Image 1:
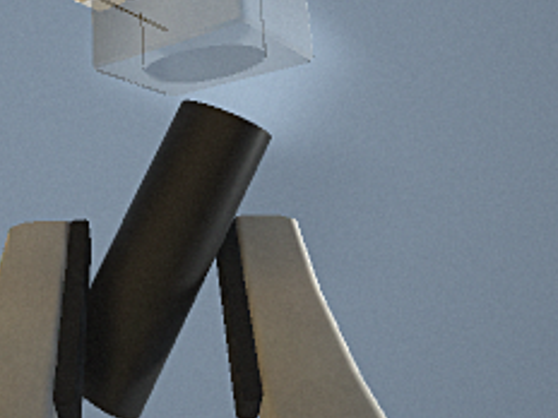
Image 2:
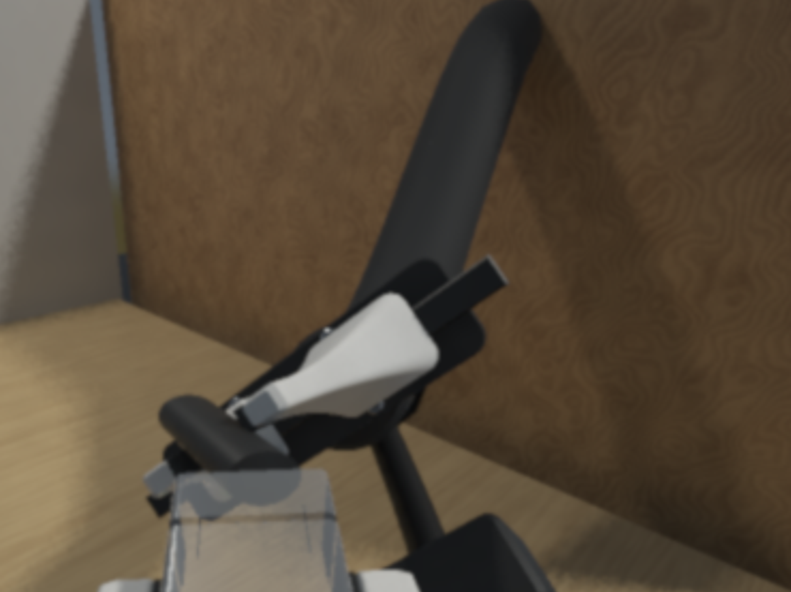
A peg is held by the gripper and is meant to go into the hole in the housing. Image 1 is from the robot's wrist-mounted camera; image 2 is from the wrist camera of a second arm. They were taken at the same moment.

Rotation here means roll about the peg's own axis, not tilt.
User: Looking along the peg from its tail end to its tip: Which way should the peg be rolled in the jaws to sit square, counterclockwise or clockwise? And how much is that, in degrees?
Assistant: 27° counterclockwise

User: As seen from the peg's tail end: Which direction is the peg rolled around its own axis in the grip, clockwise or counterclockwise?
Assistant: clockwise

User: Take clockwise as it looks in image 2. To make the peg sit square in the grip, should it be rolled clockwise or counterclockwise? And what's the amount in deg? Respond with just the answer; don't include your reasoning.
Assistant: 27° clockwise

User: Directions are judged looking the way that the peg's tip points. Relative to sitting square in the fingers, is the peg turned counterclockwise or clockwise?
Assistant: clockwise
